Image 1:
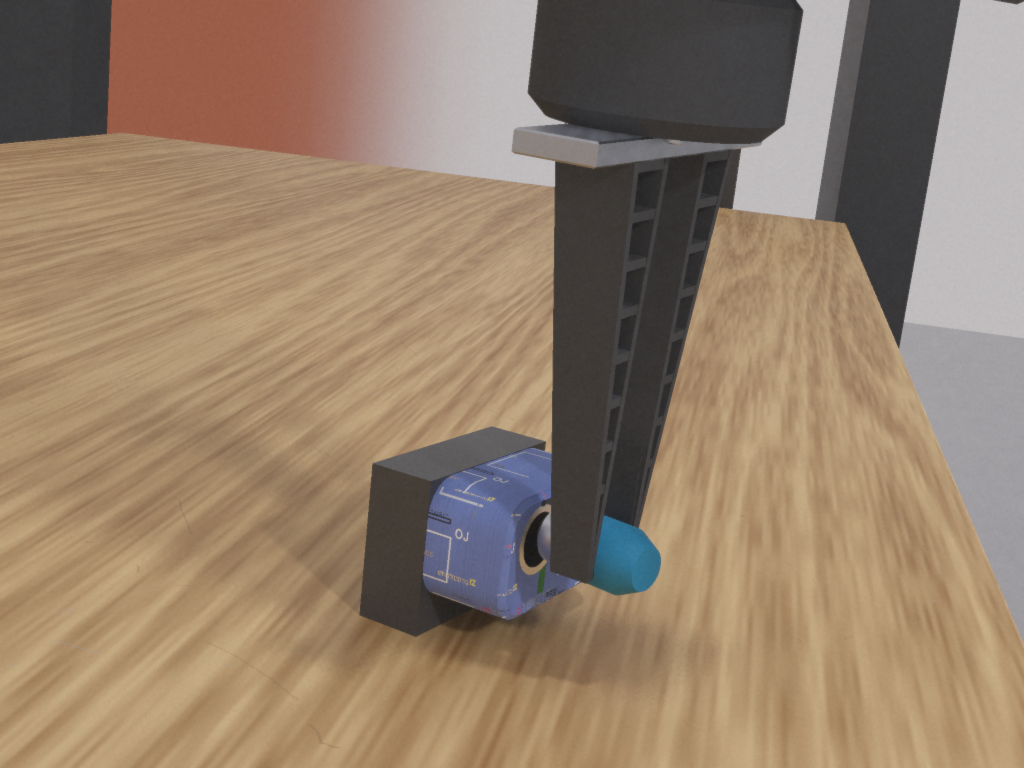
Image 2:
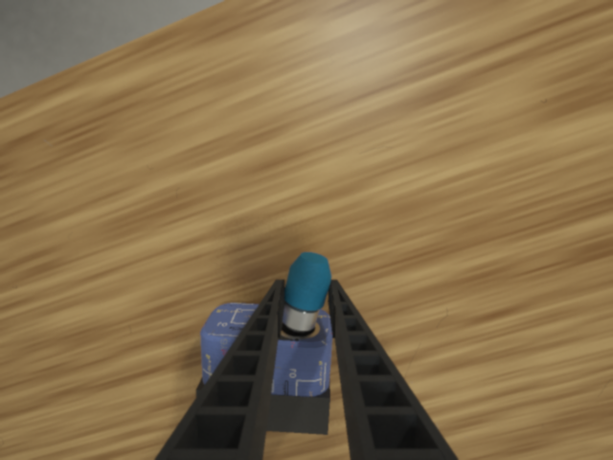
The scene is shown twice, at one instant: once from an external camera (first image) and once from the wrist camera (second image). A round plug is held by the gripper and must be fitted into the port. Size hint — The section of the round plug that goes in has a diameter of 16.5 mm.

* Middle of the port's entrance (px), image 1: (538, 539)
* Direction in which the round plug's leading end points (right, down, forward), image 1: [-0.72, -0.23, 0.65]
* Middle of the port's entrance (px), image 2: (298, 327)
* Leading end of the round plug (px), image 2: (297, 325)
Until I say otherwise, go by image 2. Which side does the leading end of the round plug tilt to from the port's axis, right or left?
Left
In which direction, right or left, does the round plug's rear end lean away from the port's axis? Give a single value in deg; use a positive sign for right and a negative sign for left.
11
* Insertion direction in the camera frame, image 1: [-0.84, -0.22, 0.50]
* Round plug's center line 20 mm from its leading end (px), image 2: (306, 287)
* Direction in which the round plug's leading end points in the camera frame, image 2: [-0.23, 0.93, 0.29]
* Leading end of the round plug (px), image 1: (550, 531)
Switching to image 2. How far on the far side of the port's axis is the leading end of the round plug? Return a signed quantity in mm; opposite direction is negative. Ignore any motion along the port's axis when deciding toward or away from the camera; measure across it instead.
-3.4
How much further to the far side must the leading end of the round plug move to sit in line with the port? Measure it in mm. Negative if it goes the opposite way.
3.4
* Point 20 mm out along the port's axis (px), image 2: (299, 289)
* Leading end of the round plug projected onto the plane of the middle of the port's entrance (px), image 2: (297, 331)
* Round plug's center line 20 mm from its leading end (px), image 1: (603, 552)
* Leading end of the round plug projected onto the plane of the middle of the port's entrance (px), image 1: (540, 528)
